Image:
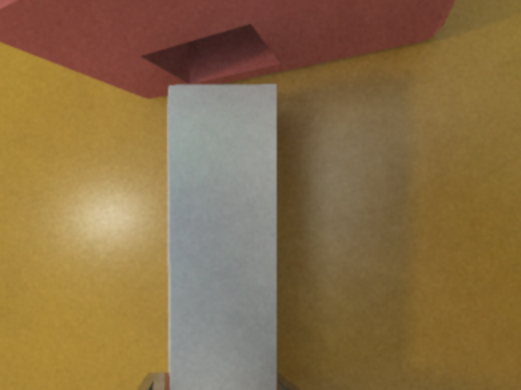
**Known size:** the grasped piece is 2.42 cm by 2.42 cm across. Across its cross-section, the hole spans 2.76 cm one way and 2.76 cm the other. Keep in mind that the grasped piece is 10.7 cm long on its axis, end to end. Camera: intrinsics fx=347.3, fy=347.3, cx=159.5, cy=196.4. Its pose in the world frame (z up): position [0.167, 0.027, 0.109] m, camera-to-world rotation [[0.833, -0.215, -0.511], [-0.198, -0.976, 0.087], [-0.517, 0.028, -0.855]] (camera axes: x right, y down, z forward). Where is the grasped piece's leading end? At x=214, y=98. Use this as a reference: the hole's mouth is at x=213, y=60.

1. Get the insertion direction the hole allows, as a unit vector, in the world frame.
[0.18, 0.98, 0.00]
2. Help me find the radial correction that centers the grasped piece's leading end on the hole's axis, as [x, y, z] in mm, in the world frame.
[0.1, 0.0, -0.3]
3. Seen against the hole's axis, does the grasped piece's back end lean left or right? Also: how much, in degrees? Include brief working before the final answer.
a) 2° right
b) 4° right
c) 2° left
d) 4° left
Leading end at x=214, y=98
50 mm back along its center line: x=215, y=290
If it were straight, that would be at x=222, y=290
The difference has a component of 7.2 px left
At about 3.87 px/mm, that's 7.2 / 3.87 = 1.9 mm
Its back end leans asin(1.9 / 50) = 2° that way, so its leading end points right
Answer: c
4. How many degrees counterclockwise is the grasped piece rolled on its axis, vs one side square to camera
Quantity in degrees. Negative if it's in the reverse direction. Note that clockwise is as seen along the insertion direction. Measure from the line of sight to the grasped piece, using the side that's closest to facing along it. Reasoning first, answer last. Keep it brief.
Across its leading end, its midline runs from x=167, y=99 to x=261, y=98
Square to the camera, that would run from x=168, y=100 to x=262, y=96
So it's rolled about 9° clockwise
Answer: -9
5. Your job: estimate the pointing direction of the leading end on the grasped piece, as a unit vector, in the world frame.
[0.22, 0.98, 0.00]
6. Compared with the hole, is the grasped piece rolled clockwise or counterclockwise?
clockwise
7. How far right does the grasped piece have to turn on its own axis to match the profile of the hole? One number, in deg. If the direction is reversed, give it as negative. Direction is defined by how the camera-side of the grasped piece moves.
-31
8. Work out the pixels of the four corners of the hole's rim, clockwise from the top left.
x=139, y=56, x=250, y=23, x=280, y=63, x=189, y=84
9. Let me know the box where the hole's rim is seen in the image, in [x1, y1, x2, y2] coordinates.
[139, 23, 280, 84]
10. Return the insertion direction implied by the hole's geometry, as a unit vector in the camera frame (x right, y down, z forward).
[-0.04, -1.00, -0.01]
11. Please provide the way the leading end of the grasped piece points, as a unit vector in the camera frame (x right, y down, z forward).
[-0.01, -1.00, -0.03]
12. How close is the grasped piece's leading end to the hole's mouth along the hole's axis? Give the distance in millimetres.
10.0 mm
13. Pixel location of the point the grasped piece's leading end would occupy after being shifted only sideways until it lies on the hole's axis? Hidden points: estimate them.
x=215, y=98
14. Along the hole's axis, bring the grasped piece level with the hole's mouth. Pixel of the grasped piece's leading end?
x=212, y=60
